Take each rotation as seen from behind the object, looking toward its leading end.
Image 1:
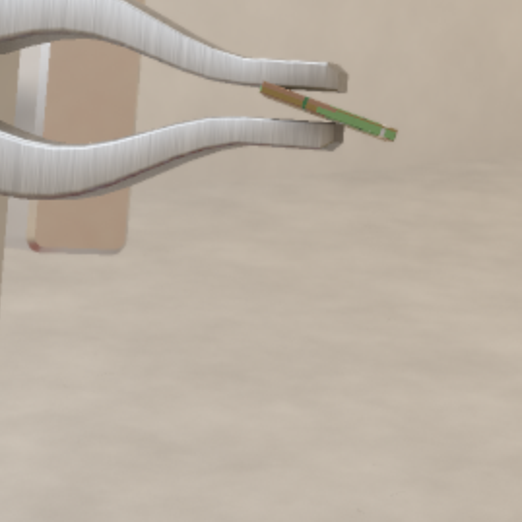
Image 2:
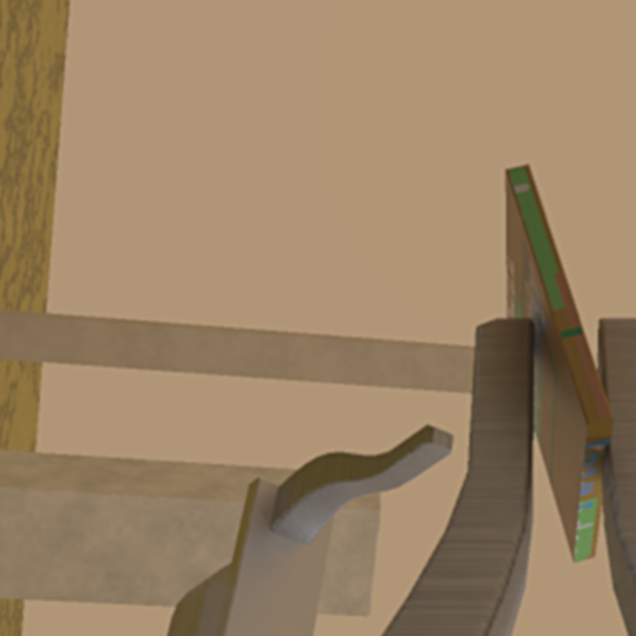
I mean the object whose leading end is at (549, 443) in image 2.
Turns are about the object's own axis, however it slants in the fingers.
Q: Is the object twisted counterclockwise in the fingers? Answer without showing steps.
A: Yes
